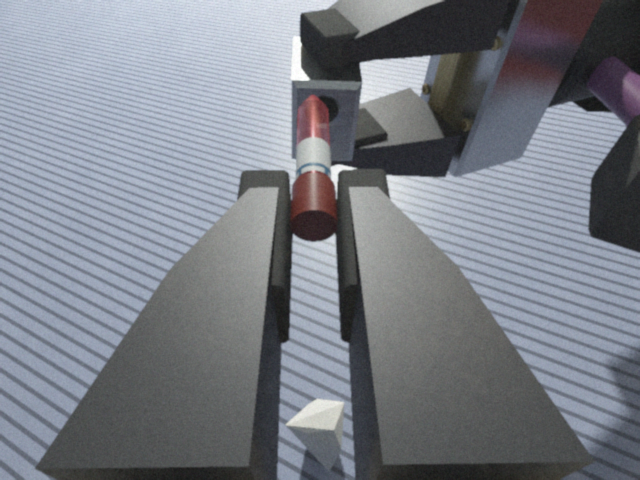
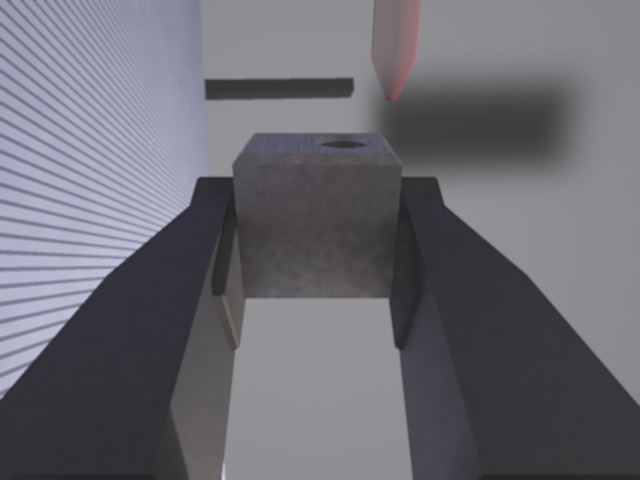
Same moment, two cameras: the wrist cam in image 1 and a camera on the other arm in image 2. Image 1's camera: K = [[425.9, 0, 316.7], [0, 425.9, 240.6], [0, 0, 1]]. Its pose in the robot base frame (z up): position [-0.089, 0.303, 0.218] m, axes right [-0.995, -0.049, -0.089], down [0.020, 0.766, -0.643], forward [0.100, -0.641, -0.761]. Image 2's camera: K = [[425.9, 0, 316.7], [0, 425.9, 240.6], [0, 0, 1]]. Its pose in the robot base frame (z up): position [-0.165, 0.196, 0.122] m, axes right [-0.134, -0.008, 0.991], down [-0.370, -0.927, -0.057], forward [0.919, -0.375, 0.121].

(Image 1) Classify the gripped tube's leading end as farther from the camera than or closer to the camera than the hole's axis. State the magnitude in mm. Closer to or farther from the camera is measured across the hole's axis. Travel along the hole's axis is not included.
10 mm closer
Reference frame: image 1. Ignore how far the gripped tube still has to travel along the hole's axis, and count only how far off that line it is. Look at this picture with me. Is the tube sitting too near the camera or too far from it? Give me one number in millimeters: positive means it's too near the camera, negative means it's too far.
+10 mm
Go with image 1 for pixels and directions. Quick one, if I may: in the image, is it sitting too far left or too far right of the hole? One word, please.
left
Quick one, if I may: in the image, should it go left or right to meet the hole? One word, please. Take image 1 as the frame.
right
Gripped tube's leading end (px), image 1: (312, 98)
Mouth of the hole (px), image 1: (323, 112)
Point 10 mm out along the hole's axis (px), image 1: (324, 130)
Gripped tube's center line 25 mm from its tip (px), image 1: (313, 151)
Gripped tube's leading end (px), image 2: (390, 99)
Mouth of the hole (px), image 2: (343, 141)
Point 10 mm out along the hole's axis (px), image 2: (345, 89)
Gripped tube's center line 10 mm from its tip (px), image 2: (394, 46)
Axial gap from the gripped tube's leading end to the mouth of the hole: 8 mm
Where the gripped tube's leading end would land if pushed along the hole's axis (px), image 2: (387, 137)
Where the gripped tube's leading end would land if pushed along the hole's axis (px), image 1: (312, 84)
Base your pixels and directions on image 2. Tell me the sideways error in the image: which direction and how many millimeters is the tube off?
Right, 9 mm
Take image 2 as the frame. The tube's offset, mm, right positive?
9 mm
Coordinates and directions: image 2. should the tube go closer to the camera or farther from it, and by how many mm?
closer to the camera, 5 mm
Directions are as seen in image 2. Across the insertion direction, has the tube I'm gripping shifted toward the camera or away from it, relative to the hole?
It has shifted away from the camera.
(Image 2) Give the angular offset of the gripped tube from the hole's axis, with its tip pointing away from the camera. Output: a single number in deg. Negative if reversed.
0
